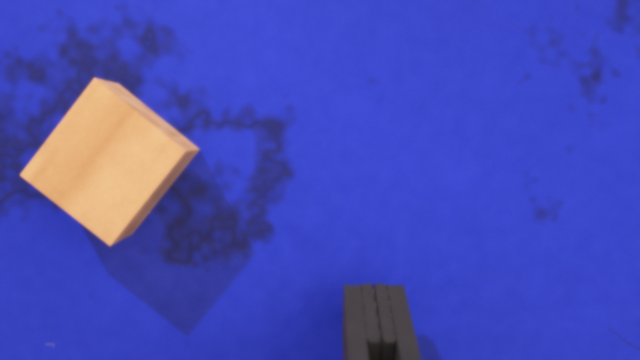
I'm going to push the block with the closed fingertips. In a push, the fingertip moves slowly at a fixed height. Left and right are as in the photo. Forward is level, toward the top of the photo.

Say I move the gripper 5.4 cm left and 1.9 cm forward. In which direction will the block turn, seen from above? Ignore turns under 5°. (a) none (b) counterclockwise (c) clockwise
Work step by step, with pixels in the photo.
The push goes from (371, 310) to (91, 214).
In the photo, it goes mostly left.
The center of mass is at (114, 161).
The push's line passes below the center of mass.
Pushing left, below the center of mass, turns it clockwise.
Answer: c

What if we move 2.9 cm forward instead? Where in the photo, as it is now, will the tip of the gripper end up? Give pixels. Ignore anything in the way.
(373, 160)

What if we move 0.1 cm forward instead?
(371, 304)
